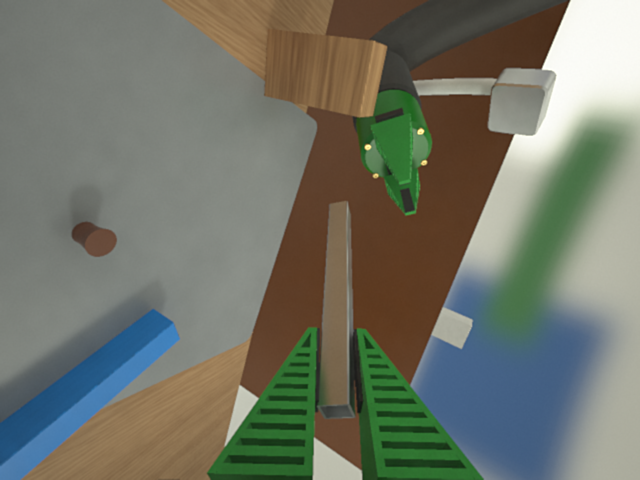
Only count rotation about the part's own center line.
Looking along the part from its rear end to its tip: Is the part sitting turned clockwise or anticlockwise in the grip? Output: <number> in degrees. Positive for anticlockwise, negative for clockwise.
16
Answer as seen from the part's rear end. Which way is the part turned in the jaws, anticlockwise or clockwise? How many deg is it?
Anticlockwise, 16 degrees
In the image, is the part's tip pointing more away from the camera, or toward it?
Away
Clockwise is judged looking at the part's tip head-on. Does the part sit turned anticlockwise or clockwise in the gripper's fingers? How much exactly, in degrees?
Clockwise, 16 degrees
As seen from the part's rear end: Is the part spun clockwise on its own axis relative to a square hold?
No
